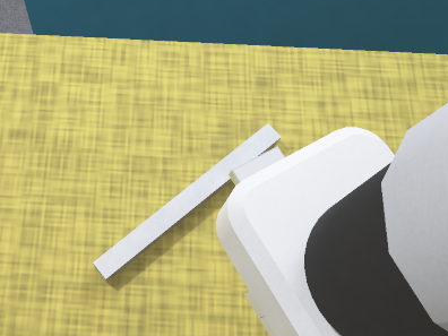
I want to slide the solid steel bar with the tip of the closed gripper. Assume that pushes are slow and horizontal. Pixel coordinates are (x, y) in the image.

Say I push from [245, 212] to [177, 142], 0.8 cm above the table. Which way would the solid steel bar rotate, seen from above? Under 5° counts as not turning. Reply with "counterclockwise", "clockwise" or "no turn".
counterclockwise
